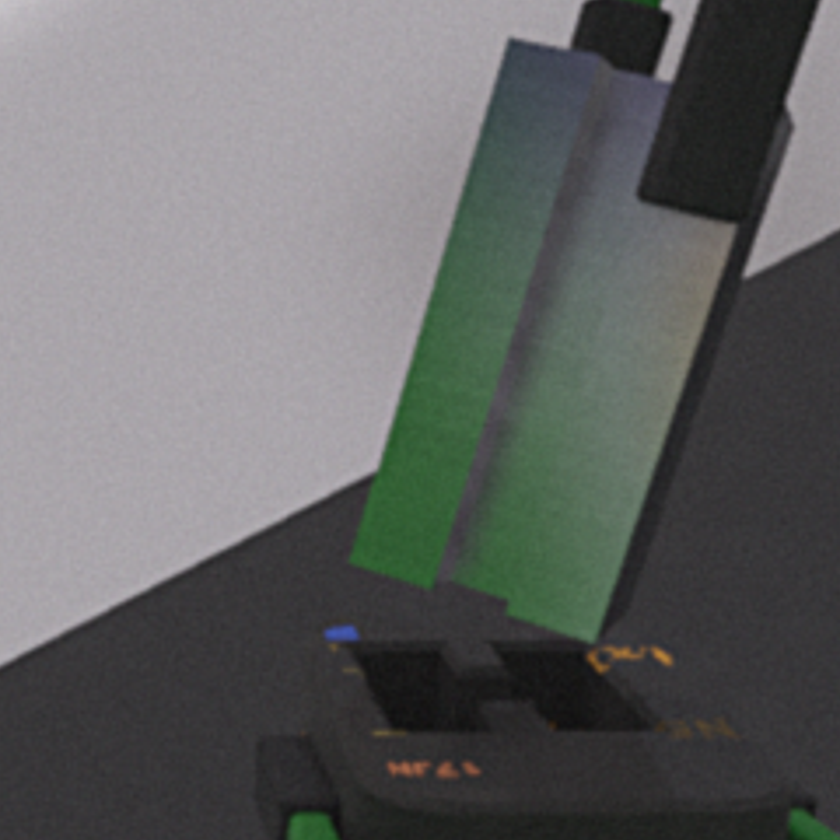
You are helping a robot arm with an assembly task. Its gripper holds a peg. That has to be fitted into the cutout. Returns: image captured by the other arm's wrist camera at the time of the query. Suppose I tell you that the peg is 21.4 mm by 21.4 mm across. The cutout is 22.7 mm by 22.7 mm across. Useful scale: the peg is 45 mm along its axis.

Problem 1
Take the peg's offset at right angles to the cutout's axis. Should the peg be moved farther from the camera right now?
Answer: Yes
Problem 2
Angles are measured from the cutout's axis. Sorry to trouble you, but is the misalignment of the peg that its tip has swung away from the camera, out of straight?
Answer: No
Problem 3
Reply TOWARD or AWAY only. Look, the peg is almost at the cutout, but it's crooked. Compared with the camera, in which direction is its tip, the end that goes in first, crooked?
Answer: TOWARD
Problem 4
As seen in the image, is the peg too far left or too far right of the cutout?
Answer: Too far left
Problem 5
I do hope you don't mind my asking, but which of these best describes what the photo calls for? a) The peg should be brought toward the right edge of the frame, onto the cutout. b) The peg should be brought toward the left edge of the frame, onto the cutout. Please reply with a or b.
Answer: a
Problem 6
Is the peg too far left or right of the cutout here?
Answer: left
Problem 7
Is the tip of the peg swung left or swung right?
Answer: It's swung left.
